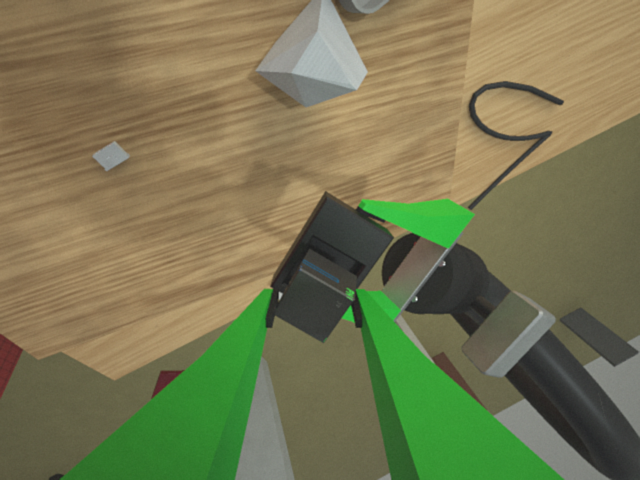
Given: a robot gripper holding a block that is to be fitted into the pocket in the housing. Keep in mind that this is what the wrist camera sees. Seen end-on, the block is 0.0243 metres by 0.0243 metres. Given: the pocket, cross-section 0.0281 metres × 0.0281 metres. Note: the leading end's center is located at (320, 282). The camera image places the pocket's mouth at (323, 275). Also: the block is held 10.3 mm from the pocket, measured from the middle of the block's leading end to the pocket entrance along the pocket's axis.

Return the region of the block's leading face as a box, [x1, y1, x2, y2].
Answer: [286, 249, 355, 313]
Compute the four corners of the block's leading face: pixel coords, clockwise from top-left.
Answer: (310, 249), (355, 276), (329, 313), (286, 289)
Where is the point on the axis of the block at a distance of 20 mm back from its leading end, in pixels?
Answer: (312, 305)
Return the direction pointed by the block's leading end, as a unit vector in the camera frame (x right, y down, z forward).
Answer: [0.15, -0.32, 0.94]
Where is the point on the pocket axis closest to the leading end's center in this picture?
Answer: (323, 284)
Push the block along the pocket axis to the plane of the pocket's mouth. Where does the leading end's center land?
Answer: (319, 273)
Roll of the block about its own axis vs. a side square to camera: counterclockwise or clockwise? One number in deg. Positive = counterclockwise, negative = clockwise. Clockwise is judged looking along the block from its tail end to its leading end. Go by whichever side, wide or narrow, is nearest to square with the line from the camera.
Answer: -13
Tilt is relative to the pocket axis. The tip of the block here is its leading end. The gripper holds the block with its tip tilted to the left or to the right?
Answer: The tip is tilted to the right.
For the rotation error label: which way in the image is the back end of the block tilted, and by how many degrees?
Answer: Left, 9°
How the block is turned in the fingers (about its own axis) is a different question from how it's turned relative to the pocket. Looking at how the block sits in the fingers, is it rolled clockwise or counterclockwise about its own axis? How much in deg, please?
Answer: clockwise, 29°
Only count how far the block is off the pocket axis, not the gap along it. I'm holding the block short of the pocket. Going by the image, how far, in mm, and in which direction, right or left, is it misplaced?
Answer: 1.7 mm, left
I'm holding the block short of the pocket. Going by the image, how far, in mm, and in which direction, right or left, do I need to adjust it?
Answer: 1.7 mm, right
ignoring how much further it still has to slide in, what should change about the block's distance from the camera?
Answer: make it farther
